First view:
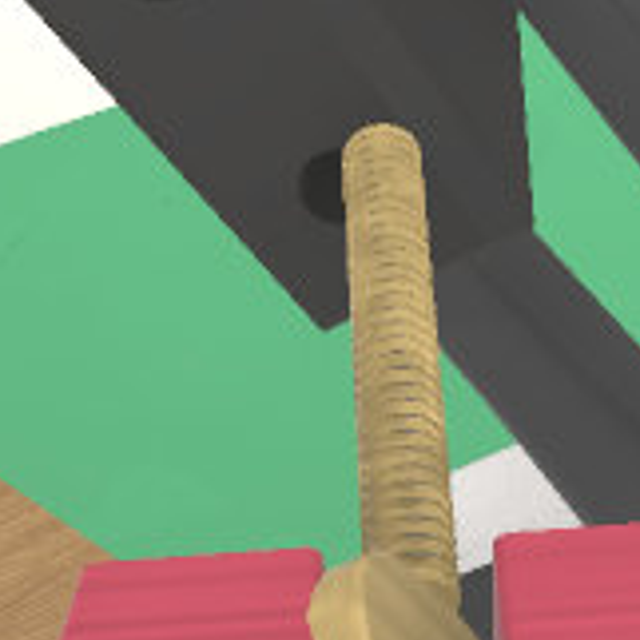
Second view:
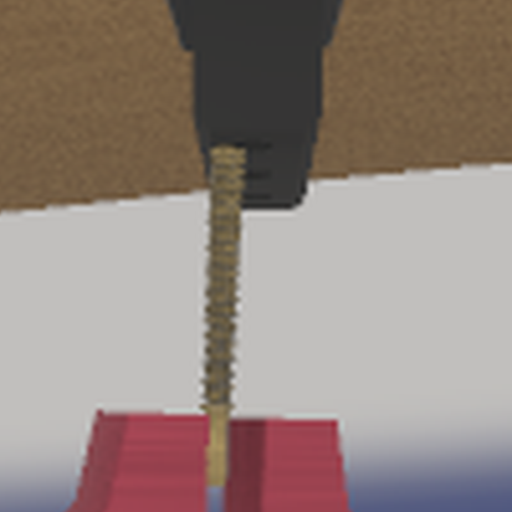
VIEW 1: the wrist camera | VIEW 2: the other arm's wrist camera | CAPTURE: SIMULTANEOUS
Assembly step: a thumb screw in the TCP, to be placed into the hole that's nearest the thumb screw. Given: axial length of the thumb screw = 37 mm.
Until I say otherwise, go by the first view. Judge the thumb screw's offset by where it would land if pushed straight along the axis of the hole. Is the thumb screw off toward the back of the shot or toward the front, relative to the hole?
Toward the front

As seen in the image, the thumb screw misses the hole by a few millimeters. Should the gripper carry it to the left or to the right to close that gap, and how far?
To the left, 1.9 mm

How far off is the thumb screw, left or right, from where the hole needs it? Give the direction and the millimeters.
1.9 mm right

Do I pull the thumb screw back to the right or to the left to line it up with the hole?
left

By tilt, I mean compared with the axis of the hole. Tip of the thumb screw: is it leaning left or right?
Left.

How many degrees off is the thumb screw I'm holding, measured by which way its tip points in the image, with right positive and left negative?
-2°

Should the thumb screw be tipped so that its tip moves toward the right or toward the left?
Its tip should move toward the right.
